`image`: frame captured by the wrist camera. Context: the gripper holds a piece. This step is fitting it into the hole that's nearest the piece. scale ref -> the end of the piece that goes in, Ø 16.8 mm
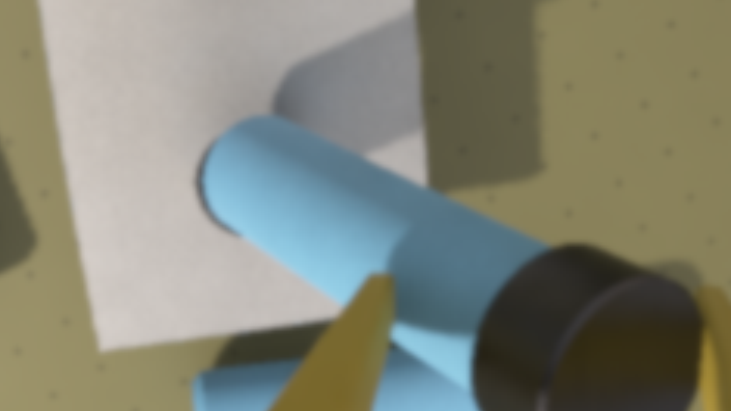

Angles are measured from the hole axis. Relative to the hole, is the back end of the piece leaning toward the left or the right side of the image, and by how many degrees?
Toward the right side, 21 degrees

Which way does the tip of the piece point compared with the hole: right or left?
Left

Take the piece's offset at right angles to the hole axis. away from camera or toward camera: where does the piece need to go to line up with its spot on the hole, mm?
away from camera, 5 mm

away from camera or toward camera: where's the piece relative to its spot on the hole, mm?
toward camera, 5 mm

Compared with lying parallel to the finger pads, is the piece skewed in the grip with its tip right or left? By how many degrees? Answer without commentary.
Left, 40°

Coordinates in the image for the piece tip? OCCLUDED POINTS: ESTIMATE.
(254,170)

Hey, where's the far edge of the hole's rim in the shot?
(267,236)

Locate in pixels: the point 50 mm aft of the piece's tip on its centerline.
(457,288)

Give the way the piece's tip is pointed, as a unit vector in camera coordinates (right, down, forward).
[-0.60, -0.20, 0.78]

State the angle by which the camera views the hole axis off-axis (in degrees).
21°

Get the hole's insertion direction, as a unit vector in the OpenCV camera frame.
[-0.27, -0.27, 0.92]

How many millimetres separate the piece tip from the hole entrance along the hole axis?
8 mm

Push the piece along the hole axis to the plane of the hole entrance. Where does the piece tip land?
(250,152)
